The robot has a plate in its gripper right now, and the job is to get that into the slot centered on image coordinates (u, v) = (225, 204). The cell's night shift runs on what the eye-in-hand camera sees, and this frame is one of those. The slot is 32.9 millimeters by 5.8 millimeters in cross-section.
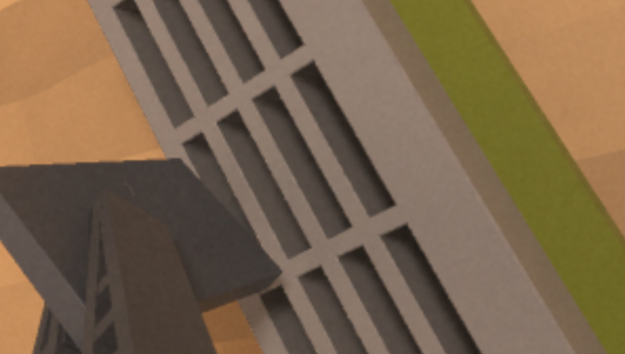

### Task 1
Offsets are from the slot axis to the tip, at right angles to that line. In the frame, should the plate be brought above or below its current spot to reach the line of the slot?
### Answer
Above

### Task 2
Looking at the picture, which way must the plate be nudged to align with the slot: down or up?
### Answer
Up

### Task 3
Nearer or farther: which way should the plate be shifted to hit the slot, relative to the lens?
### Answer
Farther

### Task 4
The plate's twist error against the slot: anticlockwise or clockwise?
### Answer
The twist error is anticlockwise.

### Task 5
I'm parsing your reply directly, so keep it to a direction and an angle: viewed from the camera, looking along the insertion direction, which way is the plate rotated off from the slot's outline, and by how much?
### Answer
counterclockwise 17°
